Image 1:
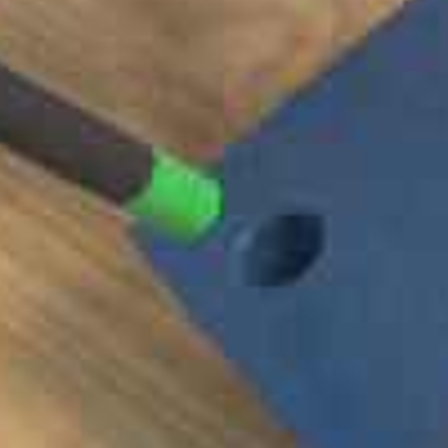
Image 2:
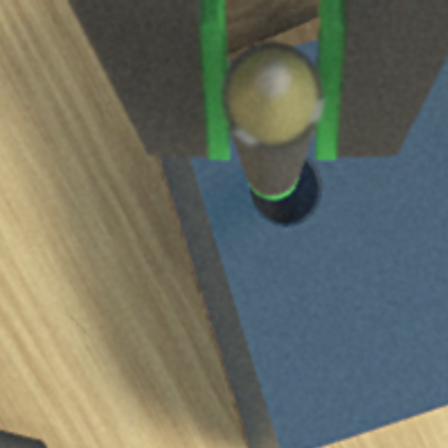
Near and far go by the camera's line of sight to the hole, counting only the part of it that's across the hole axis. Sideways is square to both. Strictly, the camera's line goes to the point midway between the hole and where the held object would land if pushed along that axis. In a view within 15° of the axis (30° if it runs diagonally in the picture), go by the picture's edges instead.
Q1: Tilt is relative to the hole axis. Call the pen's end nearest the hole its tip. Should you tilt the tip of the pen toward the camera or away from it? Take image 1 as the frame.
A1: toward
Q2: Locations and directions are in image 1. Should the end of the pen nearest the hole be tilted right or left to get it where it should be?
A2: left
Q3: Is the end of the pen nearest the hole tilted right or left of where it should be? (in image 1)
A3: right
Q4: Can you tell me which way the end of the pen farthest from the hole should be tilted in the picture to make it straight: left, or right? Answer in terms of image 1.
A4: Right
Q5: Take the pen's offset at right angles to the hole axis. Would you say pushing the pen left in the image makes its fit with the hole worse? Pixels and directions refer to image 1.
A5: Yes
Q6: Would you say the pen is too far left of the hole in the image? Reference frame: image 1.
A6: Yes
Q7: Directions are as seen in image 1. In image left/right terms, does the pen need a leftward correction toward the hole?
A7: No
